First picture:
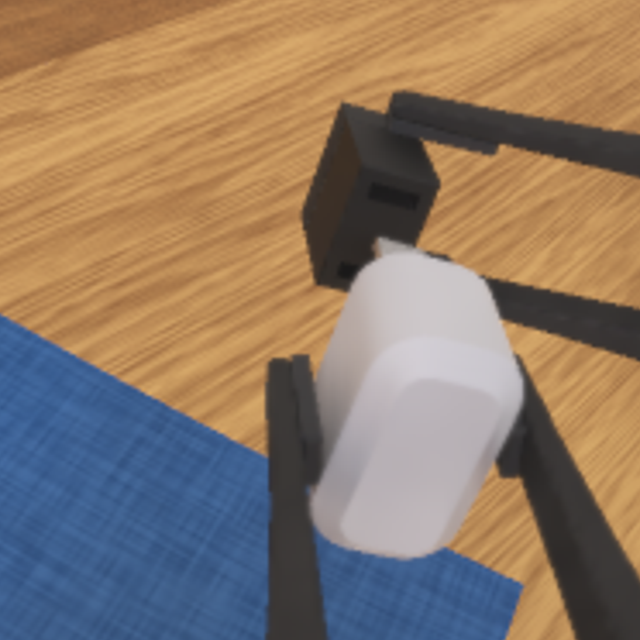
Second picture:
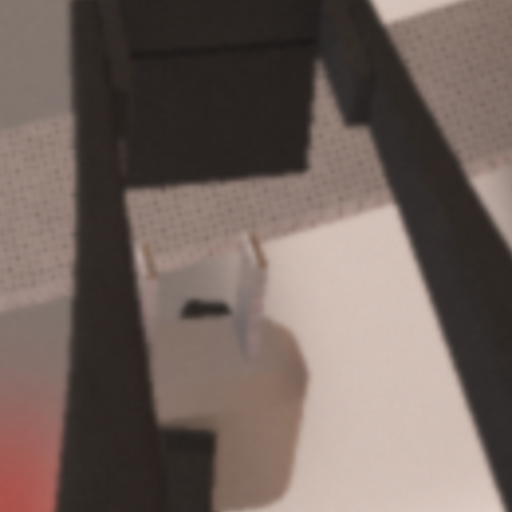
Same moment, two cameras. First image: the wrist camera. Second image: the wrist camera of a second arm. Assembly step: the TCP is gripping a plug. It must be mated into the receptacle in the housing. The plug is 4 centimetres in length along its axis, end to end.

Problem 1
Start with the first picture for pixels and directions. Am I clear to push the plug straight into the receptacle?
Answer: No. Swing the plug's rear end 2 degrees away from the camera, pivoting on its tip. Shift the plug 2 mm right. Then push it straight in.
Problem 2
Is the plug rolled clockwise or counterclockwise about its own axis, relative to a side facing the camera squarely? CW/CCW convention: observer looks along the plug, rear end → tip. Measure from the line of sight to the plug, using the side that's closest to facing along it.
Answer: Clockwise
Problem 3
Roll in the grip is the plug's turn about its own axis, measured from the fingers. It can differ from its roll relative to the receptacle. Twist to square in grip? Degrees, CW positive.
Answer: -17°
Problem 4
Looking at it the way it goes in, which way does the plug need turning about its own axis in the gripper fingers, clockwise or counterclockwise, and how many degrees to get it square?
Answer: 17° counterclockwise
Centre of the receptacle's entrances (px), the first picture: (378, 236)
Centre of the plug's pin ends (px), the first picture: (381, 289)
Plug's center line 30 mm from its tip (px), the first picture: (408, 418)
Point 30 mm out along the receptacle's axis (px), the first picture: (413, 351)
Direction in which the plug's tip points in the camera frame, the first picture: [0.04, -0.33, 0.94]
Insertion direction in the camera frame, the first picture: [-0.01, -0.36, 0.93]
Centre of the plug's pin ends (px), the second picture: (201, 253)
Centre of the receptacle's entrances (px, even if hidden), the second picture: (204, 155)
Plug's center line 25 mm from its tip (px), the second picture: (186, 406)
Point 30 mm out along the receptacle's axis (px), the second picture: (191, 364)
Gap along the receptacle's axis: 15 mm
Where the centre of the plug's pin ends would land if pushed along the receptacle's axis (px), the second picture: (207, 147)
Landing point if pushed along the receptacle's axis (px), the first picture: (366, 238)
